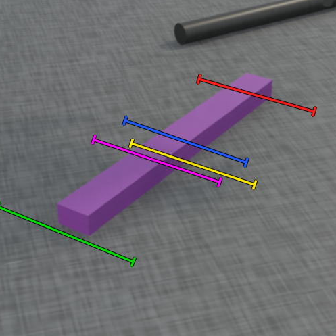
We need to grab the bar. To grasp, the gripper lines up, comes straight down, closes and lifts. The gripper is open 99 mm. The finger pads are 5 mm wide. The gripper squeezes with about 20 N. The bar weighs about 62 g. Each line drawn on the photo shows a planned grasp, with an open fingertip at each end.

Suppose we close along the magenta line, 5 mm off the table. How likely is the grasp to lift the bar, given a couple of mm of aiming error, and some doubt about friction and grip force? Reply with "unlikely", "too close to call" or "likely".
likely
